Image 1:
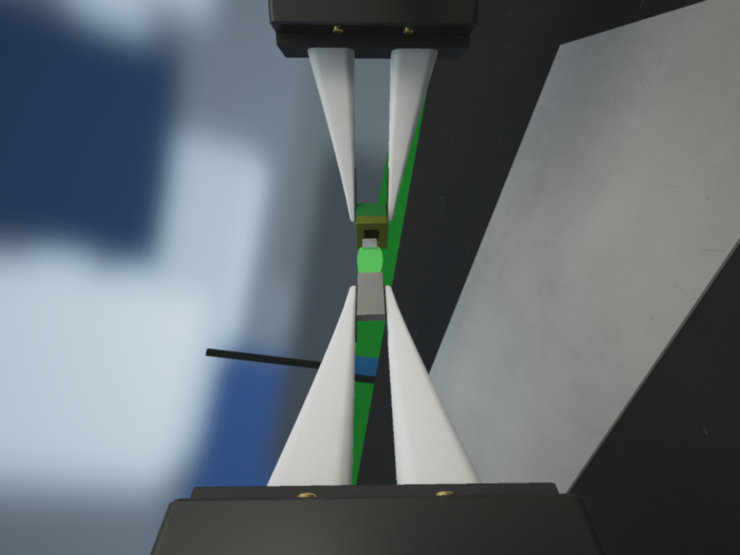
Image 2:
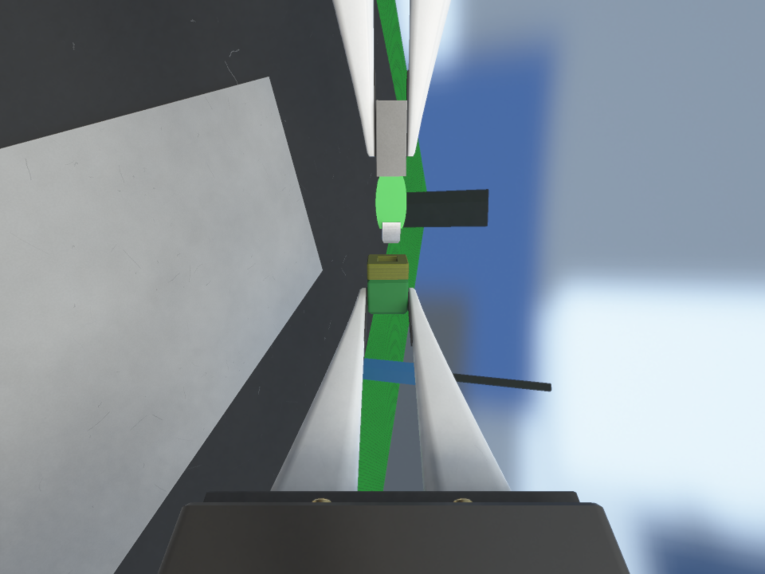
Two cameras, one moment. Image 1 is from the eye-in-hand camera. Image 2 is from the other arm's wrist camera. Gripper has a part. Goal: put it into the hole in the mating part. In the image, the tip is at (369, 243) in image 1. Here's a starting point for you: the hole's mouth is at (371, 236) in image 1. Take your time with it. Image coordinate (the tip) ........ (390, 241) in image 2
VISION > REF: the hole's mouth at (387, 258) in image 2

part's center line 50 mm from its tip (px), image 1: (371, 307)
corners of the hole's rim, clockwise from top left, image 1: (364, 229), (379, 229), (379, 242), (364, 242)
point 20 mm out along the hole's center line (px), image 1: (372, 257)
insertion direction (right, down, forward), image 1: [-0.01, -0.65, 0.76]
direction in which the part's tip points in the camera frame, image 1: [-0.01, -0.65, 0.76]
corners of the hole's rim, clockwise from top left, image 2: (377, 256), (396, 256), (397, 261), (377, 261)
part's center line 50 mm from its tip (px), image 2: (391, 118)
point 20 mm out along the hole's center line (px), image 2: (387, 214)
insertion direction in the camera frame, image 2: [0.00, 0.95, 0.32]
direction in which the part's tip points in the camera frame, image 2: [0.00, 0.95, 0.32]
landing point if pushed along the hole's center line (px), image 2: (390, 259)
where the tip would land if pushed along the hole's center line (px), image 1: (369, 235)
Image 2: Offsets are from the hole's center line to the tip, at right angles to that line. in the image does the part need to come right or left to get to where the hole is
left
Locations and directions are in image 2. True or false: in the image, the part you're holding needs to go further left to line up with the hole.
True
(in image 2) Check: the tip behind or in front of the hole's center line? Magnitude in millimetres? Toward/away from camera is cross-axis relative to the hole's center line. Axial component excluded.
in front, 1 mm
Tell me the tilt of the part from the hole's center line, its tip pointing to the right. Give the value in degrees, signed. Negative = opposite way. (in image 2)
0.0
